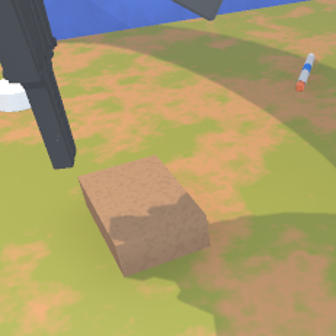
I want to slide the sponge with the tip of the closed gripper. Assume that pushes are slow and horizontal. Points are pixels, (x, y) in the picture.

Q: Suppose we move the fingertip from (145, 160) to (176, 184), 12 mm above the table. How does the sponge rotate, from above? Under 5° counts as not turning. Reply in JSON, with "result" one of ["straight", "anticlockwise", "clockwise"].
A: {"result": "clockwise"}
